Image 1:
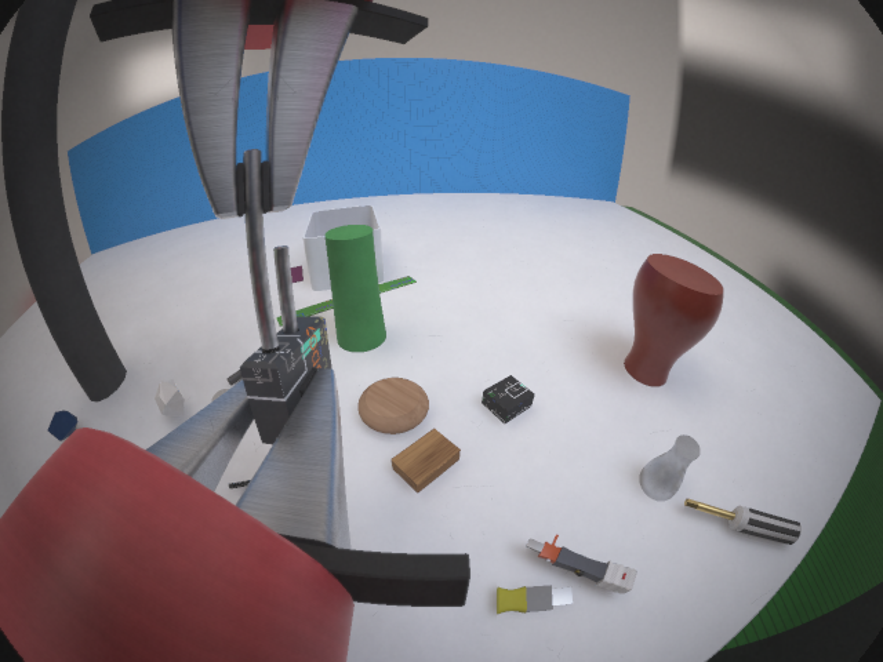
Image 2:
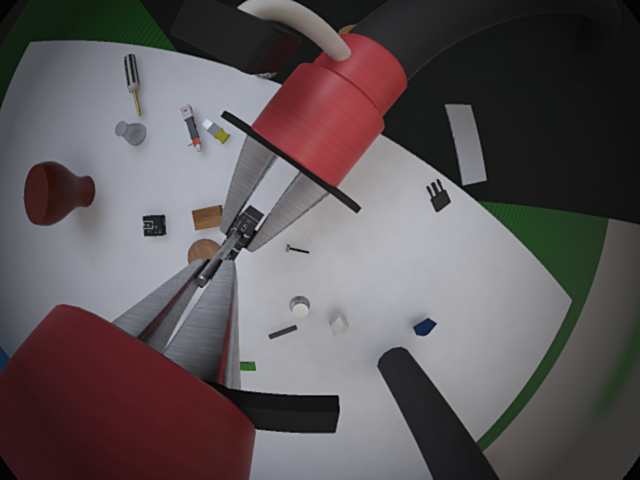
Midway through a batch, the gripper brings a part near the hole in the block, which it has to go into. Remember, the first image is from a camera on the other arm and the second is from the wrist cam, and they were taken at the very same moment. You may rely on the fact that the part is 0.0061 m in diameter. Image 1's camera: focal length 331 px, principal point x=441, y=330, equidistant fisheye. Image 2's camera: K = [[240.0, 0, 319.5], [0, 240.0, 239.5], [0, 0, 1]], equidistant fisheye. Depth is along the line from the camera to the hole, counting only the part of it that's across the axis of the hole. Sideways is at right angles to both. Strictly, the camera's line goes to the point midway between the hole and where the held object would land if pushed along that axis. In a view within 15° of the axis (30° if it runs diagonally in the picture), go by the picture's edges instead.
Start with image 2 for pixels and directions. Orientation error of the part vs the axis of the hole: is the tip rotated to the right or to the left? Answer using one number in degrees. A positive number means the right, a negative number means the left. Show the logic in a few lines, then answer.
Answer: Tip at x=238, y=233
50 mm back along its center line: x=213, y=266
If it were straight, that would be at x=213, y=266
The difference has a component of 0.0 px to the left
At about 1.56 px/mm, that's 0.0 / 1.56 = 0.0 mm
Its tail end leans asin(0.0 / 50) = 0° that way
=> 0
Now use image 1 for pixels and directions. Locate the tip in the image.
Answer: x=270, y=347
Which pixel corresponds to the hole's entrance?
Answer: x=270, y=349
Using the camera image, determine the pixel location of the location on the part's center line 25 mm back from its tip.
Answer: x=259, y=276
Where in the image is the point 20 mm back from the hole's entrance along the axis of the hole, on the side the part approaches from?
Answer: x=261, y=294
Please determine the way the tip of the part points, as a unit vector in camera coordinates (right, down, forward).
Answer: [0.00, 0.94, 0.35]
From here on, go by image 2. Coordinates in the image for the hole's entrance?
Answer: x=239, y=234
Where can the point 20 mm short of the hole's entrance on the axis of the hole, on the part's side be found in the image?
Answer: x=231, y=245
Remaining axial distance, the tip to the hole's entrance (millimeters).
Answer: 1.5 mm
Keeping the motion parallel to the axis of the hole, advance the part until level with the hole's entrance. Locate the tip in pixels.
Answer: x=239, y=232
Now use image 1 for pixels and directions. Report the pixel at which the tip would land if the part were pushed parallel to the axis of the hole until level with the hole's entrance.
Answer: x=271, y=351
